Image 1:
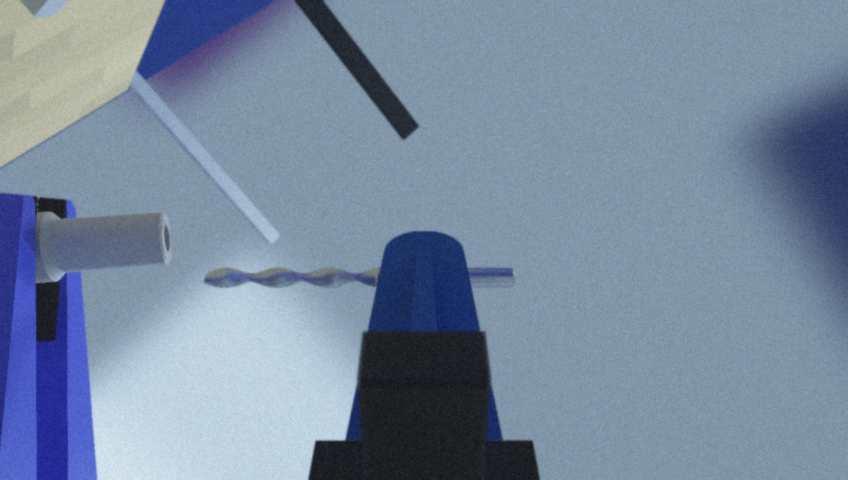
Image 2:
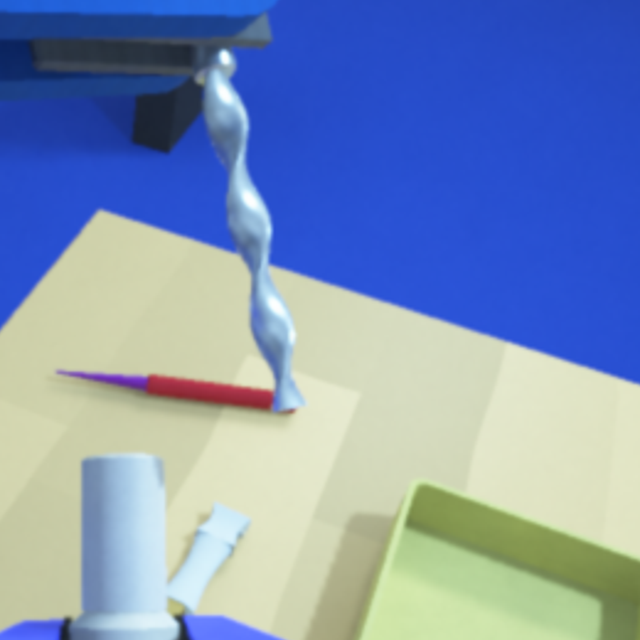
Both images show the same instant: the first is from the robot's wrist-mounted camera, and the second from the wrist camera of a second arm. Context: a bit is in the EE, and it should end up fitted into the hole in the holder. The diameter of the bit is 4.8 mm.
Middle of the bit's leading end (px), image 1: [207, 277]
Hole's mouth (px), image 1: [166, 238]
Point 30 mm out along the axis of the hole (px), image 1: [319, 226]
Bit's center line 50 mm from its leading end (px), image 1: [424, 277]
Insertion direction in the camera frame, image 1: [-0.98, 0.08, -0.21]
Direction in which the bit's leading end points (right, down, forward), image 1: [-1.00, 0.00, 0.00]
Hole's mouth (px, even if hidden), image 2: [122, 458]
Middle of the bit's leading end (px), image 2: [290, 408]
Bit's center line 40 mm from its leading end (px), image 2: [213, 67]
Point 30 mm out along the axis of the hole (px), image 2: [120, 222]
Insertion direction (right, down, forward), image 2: [0.01, 1.00, -0.07]
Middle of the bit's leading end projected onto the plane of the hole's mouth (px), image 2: [291, 447]
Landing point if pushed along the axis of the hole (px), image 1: [186, 279]
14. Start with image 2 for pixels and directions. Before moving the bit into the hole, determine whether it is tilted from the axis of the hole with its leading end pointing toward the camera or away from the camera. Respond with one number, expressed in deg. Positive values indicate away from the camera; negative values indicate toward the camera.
5.3
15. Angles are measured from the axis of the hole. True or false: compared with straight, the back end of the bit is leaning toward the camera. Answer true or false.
true
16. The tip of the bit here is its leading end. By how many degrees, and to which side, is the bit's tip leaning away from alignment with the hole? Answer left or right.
11.7 degrees, right
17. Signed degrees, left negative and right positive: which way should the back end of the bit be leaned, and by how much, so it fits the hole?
+11.7°
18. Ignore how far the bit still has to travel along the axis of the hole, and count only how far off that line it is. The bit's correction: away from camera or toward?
Away from the camera.
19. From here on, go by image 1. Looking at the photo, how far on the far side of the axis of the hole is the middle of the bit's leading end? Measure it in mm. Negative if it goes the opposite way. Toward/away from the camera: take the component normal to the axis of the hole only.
19.6
